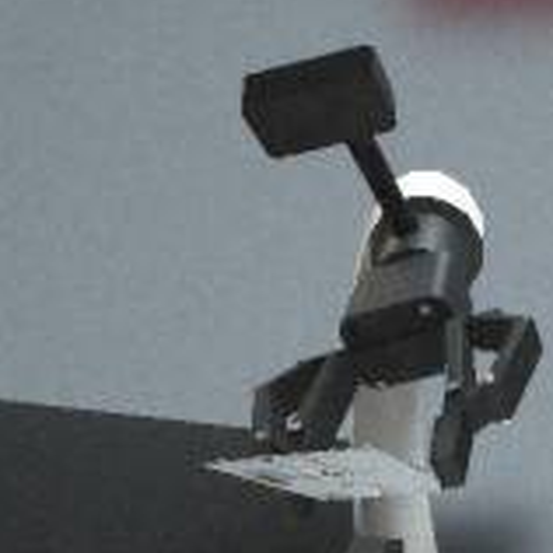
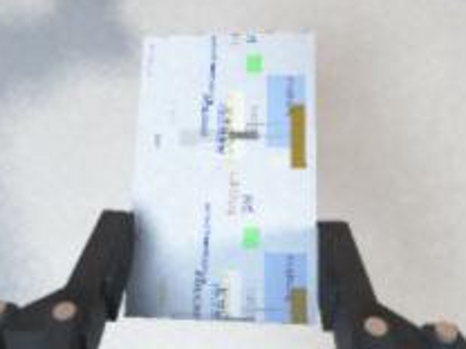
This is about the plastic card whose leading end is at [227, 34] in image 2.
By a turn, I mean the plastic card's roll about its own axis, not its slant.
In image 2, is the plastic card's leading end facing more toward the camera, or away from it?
Away
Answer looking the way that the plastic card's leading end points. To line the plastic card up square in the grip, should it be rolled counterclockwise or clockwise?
Clockwise
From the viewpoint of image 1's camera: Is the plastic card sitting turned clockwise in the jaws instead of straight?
Yes
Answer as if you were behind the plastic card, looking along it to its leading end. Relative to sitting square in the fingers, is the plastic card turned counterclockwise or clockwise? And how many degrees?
Counterclockwise, 8°
